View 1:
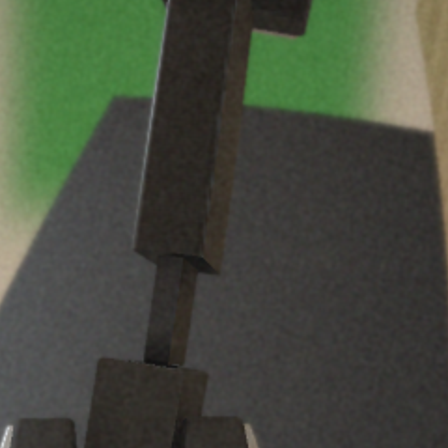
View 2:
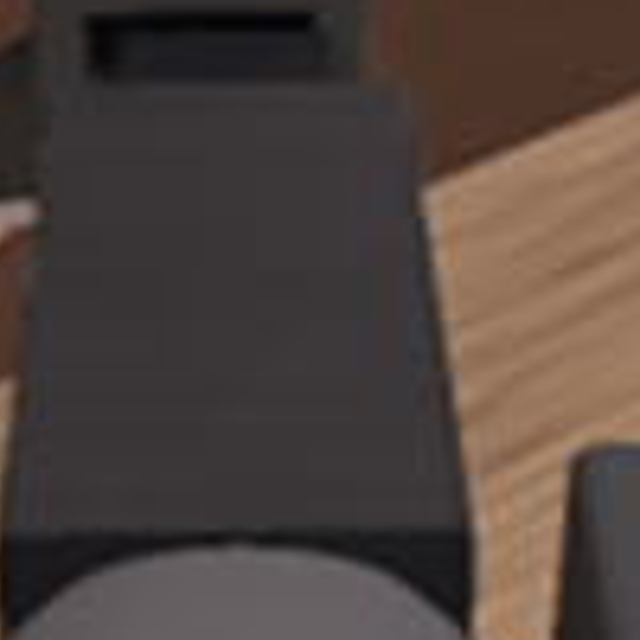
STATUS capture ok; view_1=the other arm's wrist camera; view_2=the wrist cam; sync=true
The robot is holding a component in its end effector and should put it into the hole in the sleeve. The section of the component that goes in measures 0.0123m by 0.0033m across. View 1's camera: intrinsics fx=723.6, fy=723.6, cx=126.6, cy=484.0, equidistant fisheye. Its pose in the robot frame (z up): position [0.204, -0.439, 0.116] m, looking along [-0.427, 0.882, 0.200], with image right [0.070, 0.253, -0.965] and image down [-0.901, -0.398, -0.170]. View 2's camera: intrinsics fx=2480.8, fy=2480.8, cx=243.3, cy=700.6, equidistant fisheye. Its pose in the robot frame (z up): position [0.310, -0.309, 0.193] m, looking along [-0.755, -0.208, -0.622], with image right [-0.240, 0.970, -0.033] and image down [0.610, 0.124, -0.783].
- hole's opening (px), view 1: [158, 364]
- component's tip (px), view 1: [164, 363]
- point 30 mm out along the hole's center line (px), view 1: [195, 149]
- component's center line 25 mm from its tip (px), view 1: [190, 185]
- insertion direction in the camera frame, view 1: [-0.16, 0.97, 0.20]
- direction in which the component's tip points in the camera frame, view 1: [-0.14, 0.97, 0.19]
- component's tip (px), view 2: [228, 56]
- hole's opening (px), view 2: [199, 48]
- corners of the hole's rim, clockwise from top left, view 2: [80, 11], [318, 10], [316, 86], [83, 87]
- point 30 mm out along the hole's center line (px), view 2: [199, 307]
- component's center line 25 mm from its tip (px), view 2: [230, 255]
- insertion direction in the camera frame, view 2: [-0.01, -0.65, 0.76]
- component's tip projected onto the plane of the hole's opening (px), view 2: [228, 55]
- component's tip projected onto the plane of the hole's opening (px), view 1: [164, 365]
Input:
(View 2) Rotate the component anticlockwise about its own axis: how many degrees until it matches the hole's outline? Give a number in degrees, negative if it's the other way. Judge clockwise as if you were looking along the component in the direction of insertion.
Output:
-0.7
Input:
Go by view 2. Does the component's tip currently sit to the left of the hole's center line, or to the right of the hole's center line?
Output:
right
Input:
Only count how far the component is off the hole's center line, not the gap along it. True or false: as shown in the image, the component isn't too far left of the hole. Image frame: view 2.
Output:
True
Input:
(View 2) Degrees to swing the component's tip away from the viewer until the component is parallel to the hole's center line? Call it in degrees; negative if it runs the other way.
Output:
-1.5
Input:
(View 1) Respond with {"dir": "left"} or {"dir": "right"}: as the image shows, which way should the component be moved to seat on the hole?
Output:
{"dir": "left"}
